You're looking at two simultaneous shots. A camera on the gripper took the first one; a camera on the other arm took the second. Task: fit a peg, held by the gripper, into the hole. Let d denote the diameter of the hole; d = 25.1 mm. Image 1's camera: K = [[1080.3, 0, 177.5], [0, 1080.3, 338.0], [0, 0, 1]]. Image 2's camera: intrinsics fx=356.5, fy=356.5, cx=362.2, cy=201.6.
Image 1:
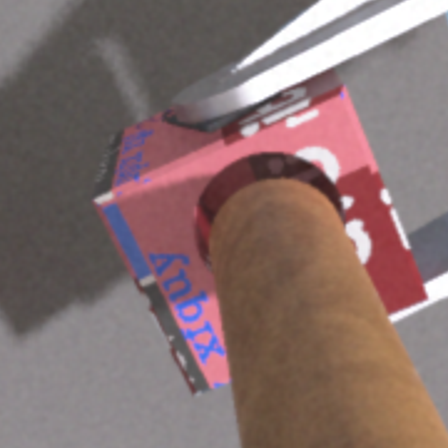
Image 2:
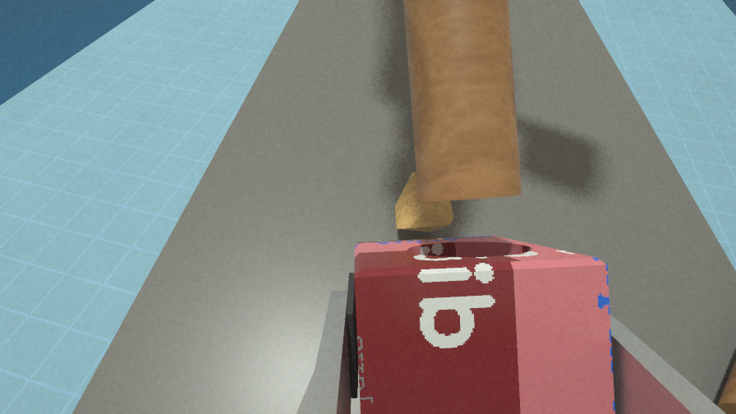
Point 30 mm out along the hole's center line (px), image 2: (459, 107)
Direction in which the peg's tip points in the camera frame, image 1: [-0.03, -0.43, 0.90]
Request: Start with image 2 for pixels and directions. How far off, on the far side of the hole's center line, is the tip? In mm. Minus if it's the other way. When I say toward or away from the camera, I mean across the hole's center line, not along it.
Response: -0.3
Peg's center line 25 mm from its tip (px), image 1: (297, 308)
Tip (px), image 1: (276, 243)
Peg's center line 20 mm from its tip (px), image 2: (461, 102)
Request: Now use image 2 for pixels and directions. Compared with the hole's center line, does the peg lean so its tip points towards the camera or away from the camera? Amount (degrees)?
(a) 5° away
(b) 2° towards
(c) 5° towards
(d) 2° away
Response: d
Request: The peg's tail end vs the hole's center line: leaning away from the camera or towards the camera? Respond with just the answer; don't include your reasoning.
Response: Towards
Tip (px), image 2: (468, 197)
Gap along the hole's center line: 10.7 mm
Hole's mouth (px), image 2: (466, 248)
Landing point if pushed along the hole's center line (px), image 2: (470, 248)
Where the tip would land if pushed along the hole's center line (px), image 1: (271, 221)
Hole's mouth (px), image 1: (269, 226)
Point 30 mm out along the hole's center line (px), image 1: (284, 295)
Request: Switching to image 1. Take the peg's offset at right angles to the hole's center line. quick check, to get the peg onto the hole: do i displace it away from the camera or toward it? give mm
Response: away from the camera, 0.8 mm
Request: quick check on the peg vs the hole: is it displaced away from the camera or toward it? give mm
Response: toward the camera, 0.8 mm
